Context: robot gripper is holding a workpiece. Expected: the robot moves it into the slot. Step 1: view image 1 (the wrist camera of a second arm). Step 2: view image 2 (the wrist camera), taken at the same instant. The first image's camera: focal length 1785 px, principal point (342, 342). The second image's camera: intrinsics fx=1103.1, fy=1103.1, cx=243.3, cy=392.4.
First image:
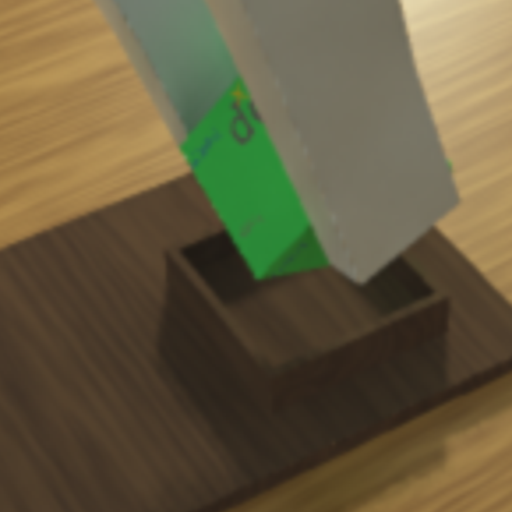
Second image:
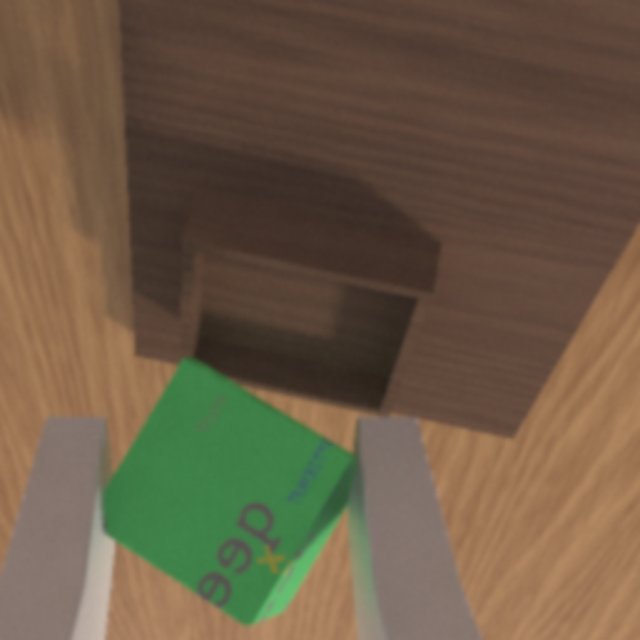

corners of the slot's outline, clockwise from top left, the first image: (177, 249), (334, 183), (436, 292), (274, 367)

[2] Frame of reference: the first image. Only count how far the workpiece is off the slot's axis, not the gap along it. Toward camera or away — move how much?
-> 1.9 mm away from the camera.
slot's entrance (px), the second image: (294, 336)
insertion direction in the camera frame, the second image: [0.22, -0.84, 0.50]

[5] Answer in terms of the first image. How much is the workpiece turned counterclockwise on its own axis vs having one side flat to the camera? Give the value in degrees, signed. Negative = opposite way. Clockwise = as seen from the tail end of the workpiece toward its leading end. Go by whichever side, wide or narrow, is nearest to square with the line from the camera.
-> -25

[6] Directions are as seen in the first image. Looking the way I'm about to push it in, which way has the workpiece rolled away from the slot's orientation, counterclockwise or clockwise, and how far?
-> Counterclockwise, 5°.

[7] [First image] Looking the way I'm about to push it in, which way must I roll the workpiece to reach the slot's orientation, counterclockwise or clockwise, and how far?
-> Clockwise, 5°.

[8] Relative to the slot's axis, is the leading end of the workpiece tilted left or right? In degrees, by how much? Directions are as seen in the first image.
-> left, 34 degrees
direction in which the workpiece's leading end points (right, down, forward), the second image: [0.51, -0.86, 0.00]
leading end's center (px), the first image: (271, 206)
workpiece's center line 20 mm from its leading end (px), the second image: (205, 544)
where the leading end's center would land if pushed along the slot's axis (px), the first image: (272, 279)
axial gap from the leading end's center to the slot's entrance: 15.7 mm
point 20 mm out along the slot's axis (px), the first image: (306, 177)
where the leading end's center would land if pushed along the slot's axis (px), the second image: (306, 316)
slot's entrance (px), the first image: (305, 270)
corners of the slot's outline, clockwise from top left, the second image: (194, 250), (418, 298), (380, 411), (189, 368)
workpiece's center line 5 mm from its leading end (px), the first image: (289, 187)
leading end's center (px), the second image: (284, 413)

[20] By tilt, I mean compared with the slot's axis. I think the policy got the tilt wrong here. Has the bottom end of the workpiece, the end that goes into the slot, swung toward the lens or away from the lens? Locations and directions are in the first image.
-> away

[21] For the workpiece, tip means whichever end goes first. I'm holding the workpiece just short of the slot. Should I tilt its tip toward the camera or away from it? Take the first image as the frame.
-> Toward the camera.

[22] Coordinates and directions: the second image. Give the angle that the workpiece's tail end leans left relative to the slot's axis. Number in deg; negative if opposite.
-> 18

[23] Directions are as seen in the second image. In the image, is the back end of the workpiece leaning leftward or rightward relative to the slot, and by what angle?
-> Leftward, 18°
